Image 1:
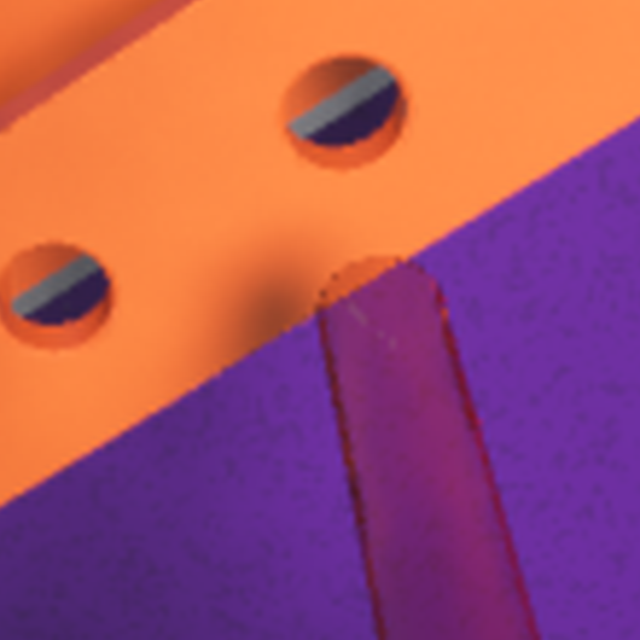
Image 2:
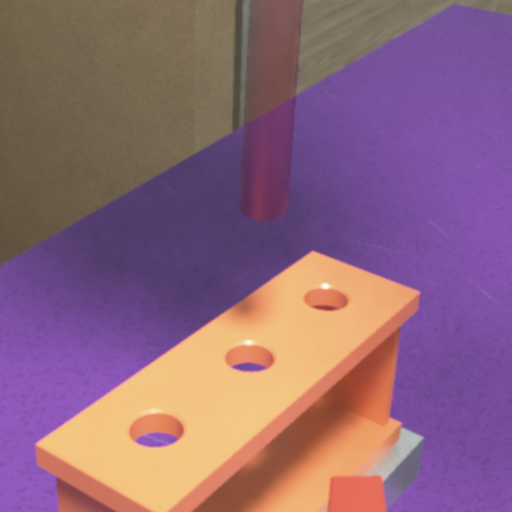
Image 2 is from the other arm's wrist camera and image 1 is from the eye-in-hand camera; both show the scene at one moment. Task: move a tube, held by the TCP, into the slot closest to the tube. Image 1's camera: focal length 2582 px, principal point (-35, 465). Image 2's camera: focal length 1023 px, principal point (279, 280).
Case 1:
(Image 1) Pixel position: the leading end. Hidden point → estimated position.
(379, 307)
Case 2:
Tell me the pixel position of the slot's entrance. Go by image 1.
(346, 117)
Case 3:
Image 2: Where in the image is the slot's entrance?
(249, 356)
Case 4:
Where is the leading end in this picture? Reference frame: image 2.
(263, 211)
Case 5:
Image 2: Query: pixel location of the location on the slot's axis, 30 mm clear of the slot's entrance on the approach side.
(253, 253)
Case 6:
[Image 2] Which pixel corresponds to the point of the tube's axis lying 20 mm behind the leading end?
(268, 131)
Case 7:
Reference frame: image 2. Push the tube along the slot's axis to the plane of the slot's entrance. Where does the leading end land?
(256, 353)
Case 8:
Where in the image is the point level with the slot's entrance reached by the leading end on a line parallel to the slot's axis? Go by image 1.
(325, 122)
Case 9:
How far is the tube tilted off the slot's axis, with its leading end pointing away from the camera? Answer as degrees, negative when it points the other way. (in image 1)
0
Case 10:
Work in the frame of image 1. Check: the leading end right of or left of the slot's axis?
left
